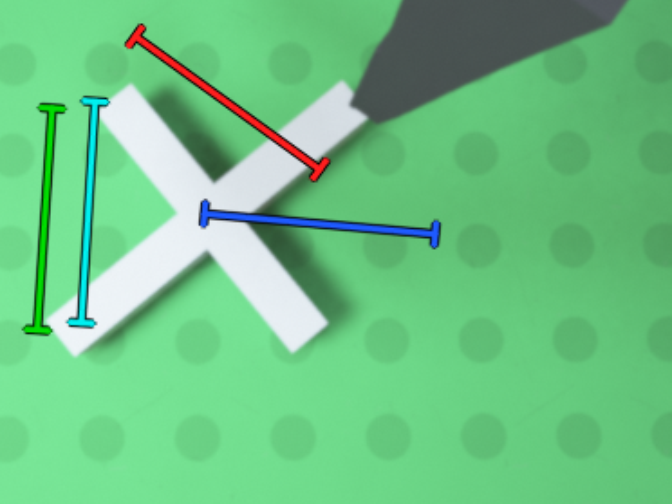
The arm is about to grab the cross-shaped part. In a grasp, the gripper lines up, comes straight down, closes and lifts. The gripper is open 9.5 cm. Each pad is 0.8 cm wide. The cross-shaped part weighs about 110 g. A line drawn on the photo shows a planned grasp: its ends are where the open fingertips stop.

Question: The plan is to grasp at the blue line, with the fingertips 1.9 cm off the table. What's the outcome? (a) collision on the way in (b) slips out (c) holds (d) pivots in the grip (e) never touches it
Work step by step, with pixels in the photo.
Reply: Open fingertips: (204, 213) and (435, 234)
Way in: a finger hits the cross-shaped part at (201, 220).
Answer: a
